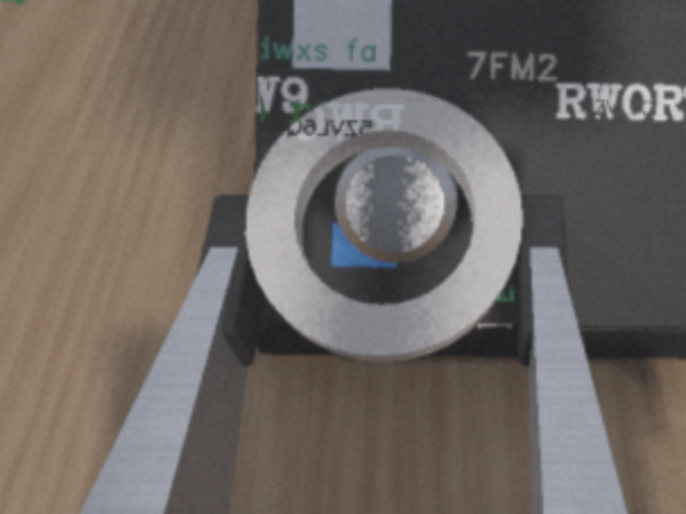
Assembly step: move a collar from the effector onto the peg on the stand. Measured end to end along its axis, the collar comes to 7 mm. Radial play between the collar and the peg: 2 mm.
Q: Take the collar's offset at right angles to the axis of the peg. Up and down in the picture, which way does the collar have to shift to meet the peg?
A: Up
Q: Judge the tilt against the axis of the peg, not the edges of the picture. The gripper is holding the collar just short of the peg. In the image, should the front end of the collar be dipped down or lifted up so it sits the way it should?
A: up
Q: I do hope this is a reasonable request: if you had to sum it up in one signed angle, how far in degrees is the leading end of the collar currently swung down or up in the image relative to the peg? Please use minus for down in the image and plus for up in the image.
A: -22°
